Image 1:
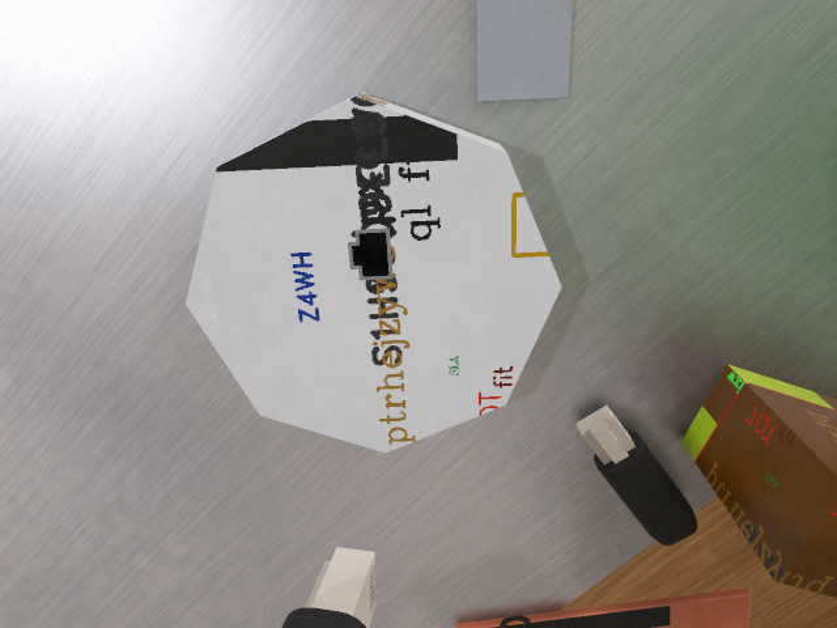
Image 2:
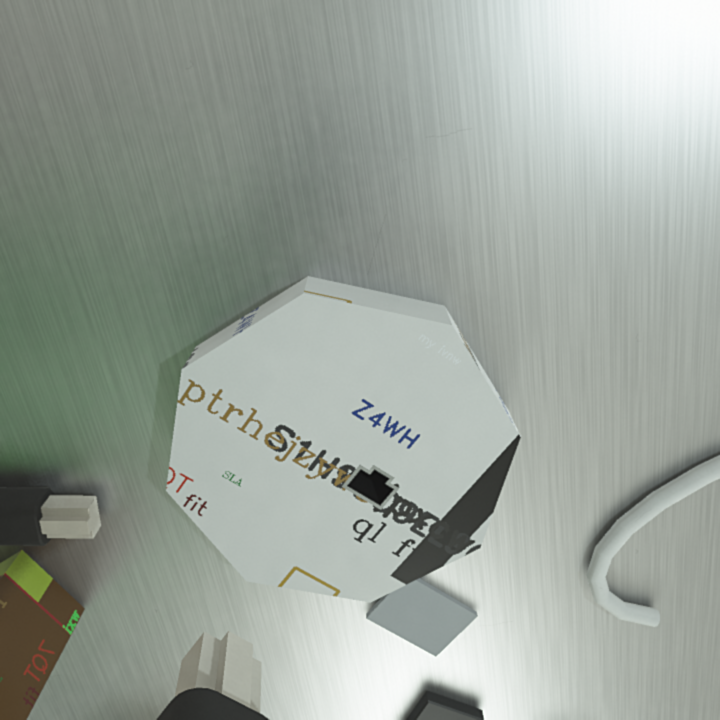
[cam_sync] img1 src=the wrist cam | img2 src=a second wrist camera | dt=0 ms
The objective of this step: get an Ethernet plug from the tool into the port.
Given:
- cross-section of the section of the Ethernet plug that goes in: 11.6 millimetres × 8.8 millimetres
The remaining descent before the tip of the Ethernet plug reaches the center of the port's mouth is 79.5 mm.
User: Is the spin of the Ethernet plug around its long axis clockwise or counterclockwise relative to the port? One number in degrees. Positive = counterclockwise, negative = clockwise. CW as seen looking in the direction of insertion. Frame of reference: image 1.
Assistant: -3

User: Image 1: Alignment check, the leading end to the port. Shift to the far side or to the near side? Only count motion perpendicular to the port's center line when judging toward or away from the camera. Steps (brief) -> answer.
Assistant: Image 1: leading end at (357, 574), port at (374, 254)
Image 2: leading end at (222, 660), port at (370, 487)
Let g be the gap along the axis, d the offset away from image 1's camera, and s the offset to the right in image 1
s ≈ 7.3 mm
In image 1 it looks 54.2 mm out along the axis: 0.31 g + 0.95 d - 0.07 s = 54.2
In image 2 it looks 28.0 mm out along the axis: 0.56 g - 0.63 d + 0.54 s = 28.0
Solving: g = 78.8 mm, d = 31.9 mm
=> near side

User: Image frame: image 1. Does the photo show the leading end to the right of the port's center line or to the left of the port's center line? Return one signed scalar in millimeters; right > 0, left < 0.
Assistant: 7.3
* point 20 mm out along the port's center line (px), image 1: (368, 279)
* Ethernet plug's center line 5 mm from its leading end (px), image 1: (348, 597)
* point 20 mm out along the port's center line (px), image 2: (371, 530)
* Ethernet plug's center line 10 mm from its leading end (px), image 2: (217, 705)
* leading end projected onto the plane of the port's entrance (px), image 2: (276, 431)
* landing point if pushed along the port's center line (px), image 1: (383, 362)

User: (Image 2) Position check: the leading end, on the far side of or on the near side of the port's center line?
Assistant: near side

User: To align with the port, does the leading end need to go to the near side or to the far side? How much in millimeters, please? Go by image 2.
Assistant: far side, 16.0 mm

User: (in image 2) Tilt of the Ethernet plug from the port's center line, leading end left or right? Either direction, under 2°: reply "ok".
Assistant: left
